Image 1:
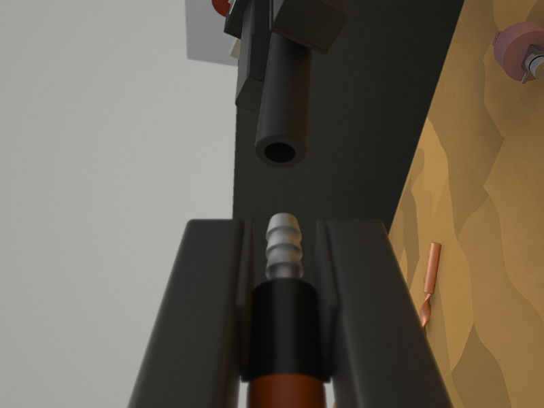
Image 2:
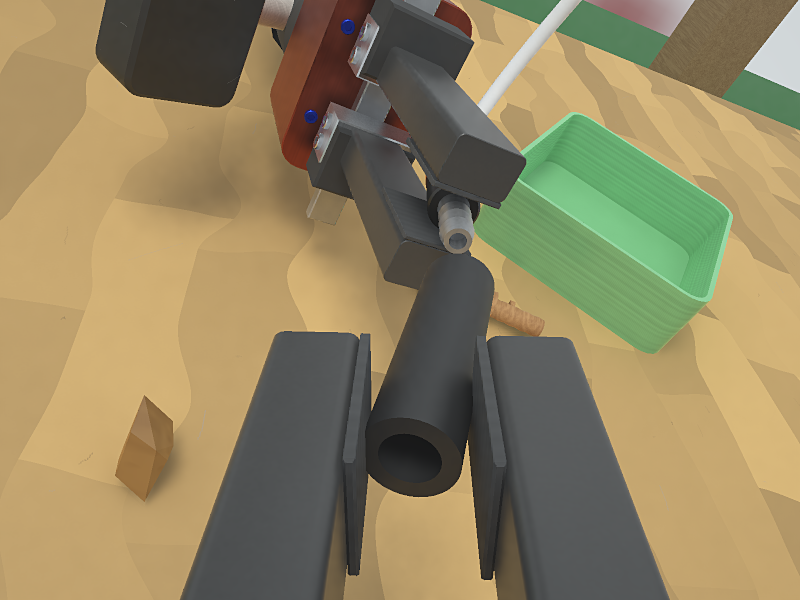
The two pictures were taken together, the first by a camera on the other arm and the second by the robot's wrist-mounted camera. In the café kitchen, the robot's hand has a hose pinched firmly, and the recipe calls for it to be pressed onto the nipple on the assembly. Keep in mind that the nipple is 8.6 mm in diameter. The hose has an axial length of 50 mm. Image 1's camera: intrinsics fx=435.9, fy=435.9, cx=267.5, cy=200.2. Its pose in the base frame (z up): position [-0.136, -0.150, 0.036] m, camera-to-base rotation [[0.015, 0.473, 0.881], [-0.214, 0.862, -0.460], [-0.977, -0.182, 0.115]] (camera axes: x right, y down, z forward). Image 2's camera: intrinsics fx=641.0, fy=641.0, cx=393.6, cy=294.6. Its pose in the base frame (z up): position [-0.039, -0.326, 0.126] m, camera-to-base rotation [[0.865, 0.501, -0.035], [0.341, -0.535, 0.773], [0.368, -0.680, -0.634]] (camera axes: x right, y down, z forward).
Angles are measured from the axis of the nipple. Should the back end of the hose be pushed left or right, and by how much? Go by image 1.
Left, 5°
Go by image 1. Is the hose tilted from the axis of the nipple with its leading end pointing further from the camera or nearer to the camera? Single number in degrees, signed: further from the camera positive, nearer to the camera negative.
10
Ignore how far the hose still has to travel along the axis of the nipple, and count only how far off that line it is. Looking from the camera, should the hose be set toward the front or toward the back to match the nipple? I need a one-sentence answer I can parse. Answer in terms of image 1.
It should be set toward the back.
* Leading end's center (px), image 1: (279,152)
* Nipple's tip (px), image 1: (283,221)
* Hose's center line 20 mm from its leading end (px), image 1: (285,102)
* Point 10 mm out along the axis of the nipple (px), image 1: (283,192)
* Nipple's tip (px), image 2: (457,241)
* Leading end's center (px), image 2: (458,284)
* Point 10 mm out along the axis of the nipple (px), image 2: (460,260)
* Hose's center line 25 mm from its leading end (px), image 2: (439,354)
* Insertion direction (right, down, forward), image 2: [0.03, -0.50, 0.87]
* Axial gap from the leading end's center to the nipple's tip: 24.1 mm
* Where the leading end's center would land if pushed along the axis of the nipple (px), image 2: (453,235)
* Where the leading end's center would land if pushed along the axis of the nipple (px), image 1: (280,217)
